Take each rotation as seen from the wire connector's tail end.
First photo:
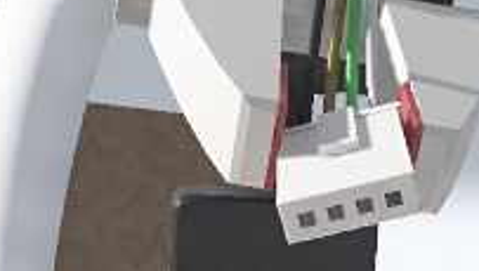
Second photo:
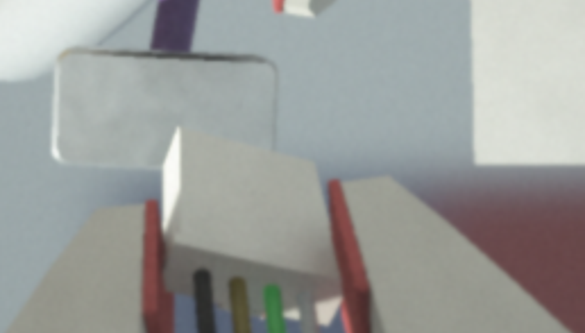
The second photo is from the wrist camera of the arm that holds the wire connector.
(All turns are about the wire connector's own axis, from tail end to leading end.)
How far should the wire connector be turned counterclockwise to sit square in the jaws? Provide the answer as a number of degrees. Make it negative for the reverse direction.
25
